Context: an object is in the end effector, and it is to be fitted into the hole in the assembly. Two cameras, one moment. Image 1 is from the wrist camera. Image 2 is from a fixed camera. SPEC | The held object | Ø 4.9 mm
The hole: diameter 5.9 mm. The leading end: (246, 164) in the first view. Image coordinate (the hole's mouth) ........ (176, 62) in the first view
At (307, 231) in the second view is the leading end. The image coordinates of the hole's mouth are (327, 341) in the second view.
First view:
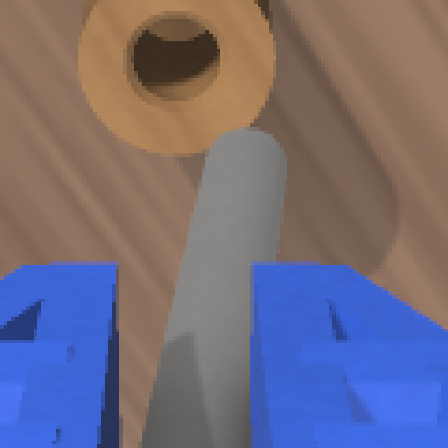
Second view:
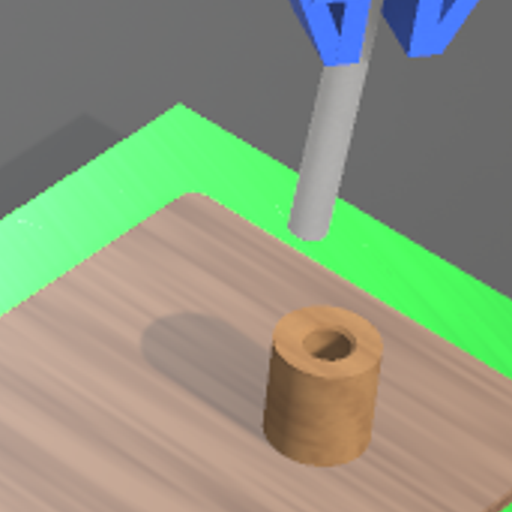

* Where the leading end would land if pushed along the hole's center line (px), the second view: (293, 343)
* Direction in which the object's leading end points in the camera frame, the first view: [0.09, -0.48, 0.87]
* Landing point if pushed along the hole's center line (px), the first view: (239, 66)
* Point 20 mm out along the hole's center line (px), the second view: (343, 216)
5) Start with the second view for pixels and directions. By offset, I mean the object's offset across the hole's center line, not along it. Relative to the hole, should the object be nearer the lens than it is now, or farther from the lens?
Farther
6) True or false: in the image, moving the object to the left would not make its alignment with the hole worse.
False
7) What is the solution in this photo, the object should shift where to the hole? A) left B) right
B
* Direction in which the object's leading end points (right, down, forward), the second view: [-0.04, 0.81, 0.58]
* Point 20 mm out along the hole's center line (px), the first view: (175, 171)
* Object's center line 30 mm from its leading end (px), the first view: (204, 402)
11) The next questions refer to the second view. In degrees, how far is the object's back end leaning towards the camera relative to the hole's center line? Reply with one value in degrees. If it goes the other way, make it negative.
-2.0
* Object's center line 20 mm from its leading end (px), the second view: (337, 100)
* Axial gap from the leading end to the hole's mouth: 18.0 mm
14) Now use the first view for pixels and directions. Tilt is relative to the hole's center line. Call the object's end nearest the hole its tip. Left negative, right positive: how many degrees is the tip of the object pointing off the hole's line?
5.3°
